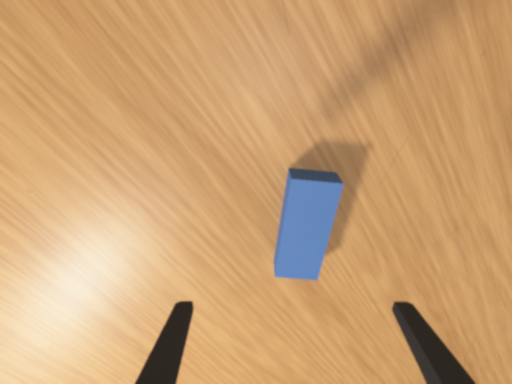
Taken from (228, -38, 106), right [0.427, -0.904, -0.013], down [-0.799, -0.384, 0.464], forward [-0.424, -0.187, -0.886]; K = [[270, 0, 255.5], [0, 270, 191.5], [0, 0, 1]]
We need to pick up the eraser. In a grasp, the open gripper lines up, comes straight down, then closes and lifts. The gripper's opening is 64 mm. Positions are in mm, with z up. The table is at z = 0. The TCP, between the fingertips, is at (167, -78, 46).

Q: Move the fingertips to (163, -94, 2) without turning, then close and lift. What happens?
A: It's held firmly, and lifts cleanly.

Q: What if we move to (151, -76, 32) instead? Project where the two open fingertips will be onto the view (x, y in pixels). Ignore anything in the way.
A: (182, 298) and (346, 298)

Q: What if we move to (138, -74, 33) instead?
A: (166, 318) and (323, 319)

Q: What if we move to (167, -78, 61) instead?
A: (181, 348) and (416, 349)

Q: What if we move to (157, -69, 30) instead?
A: (171, 278) and (338, 278)

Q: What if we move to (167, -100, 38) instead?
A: (255, 305) and (432, 305)

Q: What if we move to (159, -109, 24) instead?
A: (264, 295) and (415, 296)
